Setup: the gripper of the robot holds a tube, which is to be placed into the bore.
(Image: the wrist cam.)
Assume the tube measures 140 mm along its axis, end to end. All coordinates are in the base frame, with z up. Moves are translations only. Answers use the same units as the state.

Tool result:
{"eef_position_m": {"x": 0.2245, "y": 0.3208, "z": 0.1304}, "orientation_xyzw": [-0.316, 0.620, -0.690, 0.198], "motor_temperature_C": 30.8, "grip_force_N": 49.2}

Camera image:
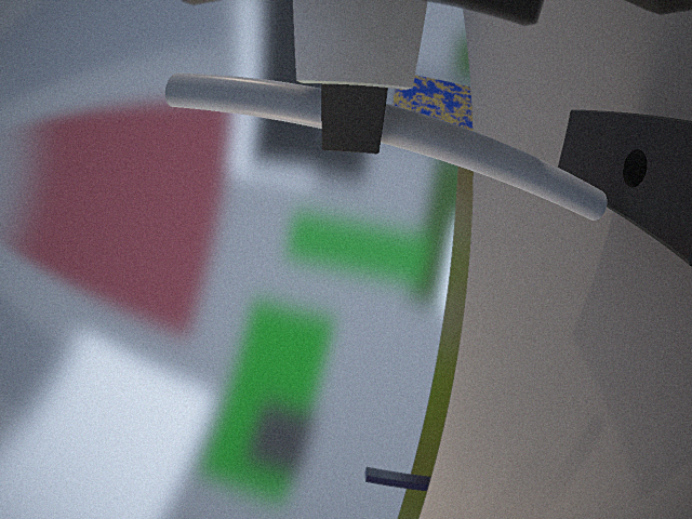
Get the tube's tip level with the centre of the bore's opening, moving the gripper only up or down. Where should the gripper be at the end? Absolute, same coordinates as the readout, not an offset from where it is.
{"x": 0.2245, "y": 0.3208, "z": 0.1256}

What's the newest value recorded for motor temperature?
30.8 C
